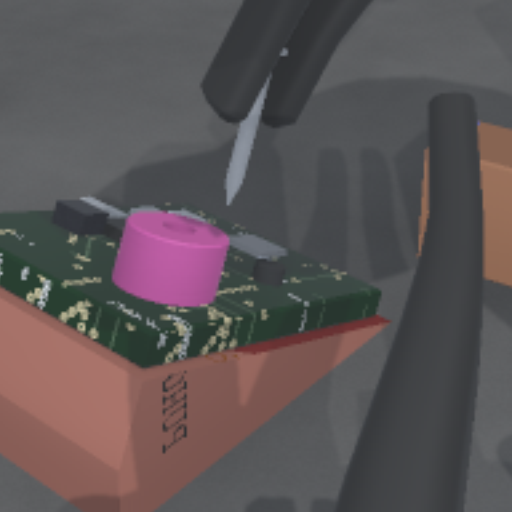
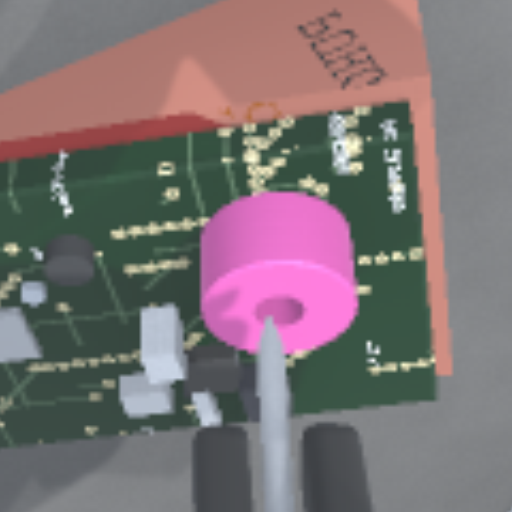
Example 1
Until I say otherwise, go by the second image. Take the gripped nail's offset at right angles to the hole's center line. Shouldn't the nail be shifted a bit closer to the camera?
No
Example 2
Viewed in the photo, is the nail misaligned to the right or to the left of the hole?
Left
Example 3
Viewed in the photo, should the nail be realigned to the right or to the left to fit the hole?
Right
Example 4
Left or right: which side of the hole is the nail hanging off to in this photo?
left
